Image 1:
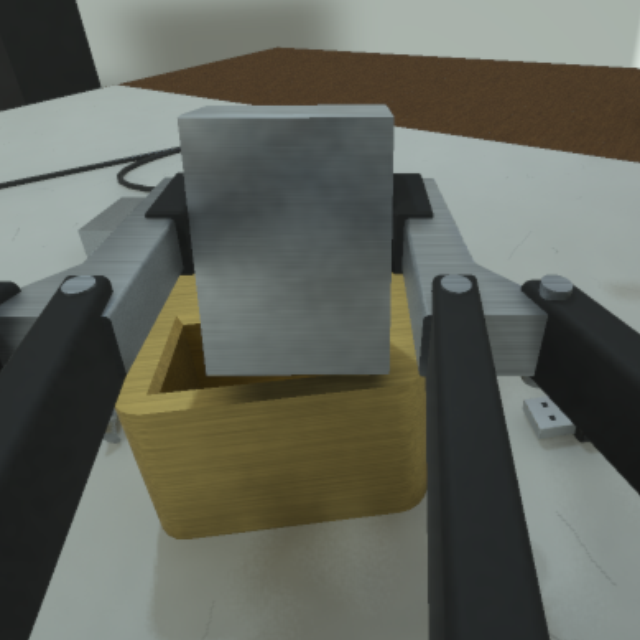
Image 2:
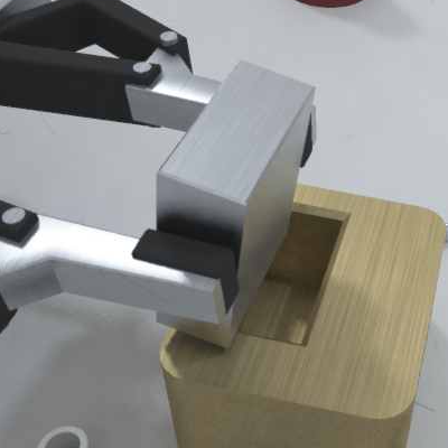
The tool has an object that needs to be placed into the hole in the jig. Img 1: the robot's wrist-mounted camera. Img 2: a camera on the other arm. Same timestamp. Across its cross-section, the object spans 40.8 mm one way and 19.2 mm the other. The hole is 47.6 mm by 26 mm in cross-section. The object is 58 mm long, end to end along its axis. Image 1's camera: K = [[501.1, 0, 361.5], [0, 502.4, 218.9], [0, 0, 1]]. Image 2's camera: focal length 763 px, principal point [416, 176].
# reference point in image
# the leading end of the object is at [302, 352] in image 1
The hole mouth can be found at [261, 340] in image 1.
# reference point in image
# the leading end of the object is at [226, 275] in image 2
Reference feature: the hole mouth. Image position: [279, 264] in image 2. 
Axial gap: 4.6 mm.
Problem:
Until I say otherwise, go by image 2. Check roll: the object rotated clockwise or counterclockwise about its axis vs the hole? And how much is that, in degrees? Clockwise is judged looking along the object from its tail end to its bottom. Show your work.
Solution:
Across its bottom, its midline runs from [194, 263] to [257, 286]
Matched to the hole, that would run from [193, 265] to [258, 284]
So it's rolled about 4° clockwise
=> 4° clockwise
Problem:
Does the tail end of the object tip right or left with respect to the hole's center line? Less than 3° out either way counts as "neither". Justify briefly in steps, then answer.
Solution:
Bottom at [226, 275]
50 mm back along its center line: [240, 148]
If it were straight, that would be at [212, 130]
The difference has a component of 27.3 px right
At about 4.53 px/mm, that's 27.3 / 4.53 = 6.0 mm
Its tail end leans asin(6.0 / 50) = 7° that way, so its bottom points left
=> right
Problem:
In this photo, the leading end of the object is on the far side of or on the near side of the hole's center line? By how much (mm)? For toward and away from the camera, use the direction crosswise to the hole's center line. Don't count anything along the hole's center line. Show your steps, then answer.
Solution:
Image 2: bottom at [226, 275], hole at [279, 264]
Image 1: bottom at [302, 352], hole at [261, 340]
Let g be the gap along the axis, d the offset away from image 2's camera, and s the offset to the right in image 2
s ≈ -14.8 mm
In image 2 it looks -2.4 mm out along the axis: 0.67 g + 0.74 d + 0.04 s = -2.4
In image 1 it looks 8.9 mm across the axis (right is positive): -0.99 d - 0.16 s = 8.9
Solving: g = 4.6 mm, d = -6.6 mm
=> 6.6 mm to the near side
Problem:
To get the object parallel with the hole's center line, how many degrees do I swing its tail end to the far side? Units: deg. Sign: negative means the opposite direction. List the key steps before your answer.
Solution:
If it were straight, the object would be seen about 41° from end-on
It's seen about 35° from end-on
Its tail end leans 41 - 35 = 6° to the near side, so its bottom points to the far side
=> +6
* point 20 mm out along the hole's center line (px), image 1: [249, 277]
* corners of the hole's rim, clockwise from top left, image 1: [181, 319], [347, 302], [354, 366], [157, 387]
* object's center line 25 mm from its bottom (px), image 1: [298, 256]
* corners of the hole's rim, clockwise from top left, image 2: [261, 200], [343, 216], [300, 339], [205, 320]
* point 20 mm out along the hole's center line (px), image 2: [278, 214]
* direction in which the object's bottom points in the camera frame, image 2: [-0.24, 0.66, 0.71]
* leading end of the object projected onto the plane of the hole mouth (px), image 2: [227, 286]
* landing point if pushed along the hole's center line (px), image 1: [304, 367]
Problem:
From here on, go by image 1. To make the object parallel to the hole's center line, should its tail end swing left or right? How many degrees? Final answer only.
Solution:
5° left
